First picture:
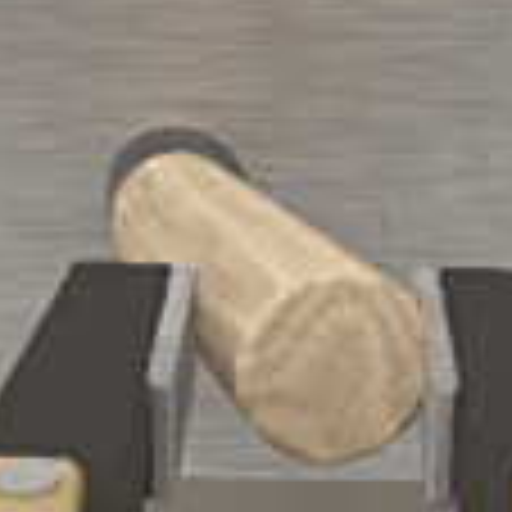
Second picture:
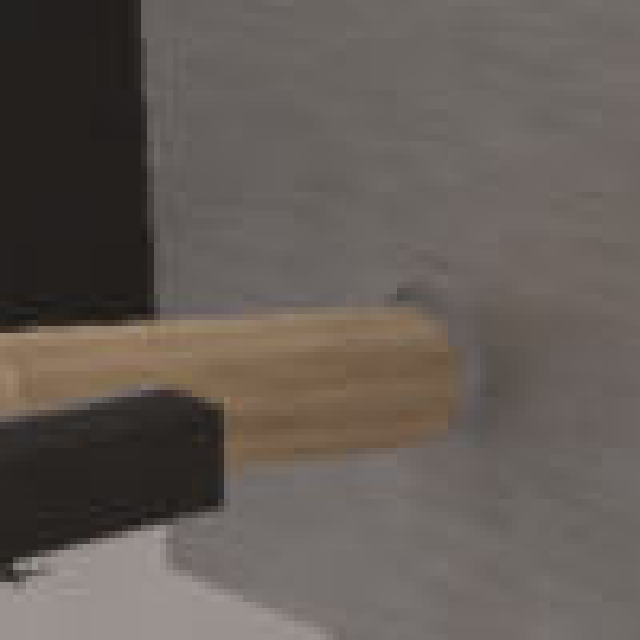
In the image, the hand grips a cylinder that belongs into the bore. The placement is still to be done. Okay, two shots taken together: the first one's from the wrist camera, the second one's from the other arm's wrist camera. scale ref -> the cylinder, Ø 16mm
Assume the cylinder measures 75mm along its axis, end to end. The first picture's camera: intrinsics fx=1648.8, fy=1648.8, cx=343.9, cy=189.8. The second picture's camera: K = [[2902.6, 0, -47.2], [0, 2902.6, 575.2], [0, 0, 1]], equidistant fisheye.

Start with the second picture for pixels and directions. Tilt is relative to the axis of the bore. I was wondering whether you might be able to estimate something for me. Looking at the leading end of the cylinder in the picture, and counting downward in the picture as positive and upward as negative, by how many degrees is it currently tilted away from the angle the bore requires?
+5°
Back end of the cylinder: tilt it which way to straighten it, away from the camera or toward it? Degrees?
Away from the camera, 17°
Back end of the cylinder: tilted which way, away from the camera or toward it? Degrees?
Toward the camera, 17°
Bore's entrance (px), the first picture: (176, 195)
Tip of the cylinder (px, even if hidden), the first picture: (177, 217)
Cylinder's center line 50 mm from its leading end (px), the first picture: (267, 302)
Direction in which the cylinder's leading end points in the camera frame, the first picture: [-0.26, -0.14, 0.95]
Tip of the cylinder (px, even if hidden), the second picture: (405, 377)
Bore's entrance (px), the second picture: (430, 359)
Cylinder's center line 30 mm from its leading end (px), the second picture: (246, 392)
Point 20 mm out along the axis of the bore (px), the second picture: (296, 392)
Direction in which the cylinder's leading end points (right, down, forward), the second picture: [0.68, -0.11, 0.72]
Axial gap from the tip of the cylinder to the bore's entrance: 4.2 mm
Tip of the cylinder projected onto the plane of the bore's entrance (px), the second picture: (433, 371)
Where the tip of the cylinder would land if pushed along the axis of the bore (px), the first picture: (180, 205)
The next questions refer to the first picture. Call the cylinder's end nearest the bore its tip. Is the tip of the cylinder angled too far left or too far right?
Too far left
